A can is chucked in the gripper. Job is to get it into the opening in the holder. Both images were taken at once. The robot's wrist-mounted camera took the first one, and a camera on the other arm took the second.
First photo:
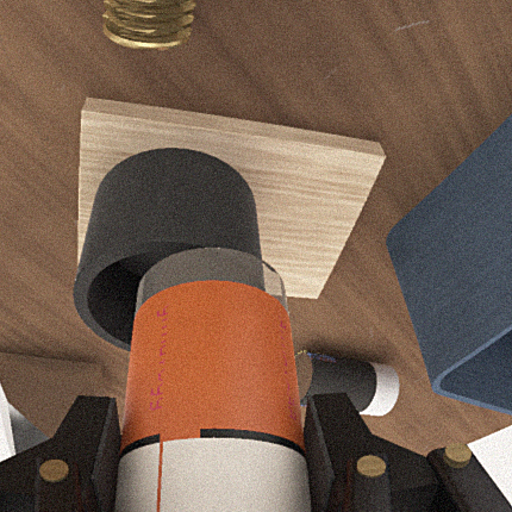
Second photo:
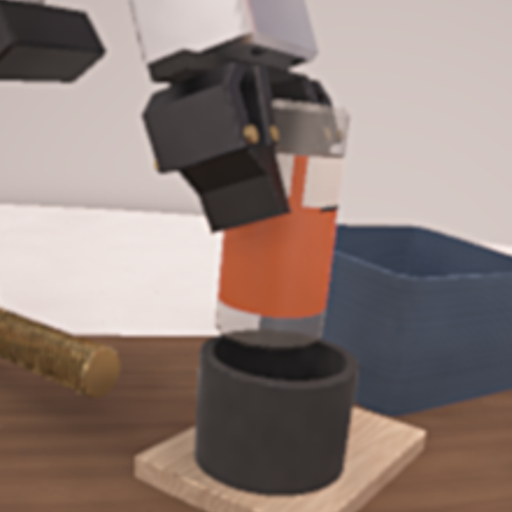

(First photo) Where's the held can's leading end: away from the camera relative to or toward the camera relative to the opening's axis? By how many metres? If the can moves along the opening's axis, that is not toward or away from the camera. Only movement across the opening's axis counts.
Toward, 0.0099 m
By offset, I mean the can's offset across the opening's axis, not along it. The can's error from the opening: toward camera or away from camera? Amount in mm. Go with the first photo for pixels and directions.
Toward camera, 9.9 mm.
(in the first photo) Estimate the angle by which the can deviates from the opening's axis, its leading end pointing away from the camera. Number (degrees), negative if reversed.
0
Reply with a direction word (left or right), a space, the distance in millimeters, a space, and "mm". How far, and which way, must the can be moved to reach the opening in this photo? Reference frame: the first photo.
left 10.9 mm
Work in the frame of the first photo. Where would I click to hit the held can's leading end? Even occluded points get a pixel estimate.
[211, 292]
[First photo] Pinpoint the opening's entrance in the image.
[169, 308]
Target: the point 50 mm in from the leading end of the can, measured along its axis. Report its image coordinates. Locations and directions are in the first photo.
[212, 488]
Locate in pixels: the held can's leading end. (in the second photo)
[267, 333]
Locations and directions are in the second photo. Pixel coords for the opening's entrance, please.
[279, 354]
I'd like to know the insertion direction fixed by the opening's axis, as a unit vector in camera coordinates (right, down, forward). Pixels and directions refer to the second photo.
[-0.13, 0.94, 0.32]
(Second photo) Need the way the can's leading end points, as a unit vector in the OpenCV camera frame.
[-0.13, 0.94, 0.33]
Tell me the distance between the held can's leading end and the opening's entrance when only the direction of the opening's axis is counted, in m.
0.0022 m
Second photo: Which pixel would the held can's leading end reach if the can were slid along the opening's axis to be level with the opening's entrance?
[267, 339]
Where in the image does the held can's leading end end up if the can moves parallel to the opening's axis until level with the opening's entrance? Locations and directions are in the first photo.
[211, 286]
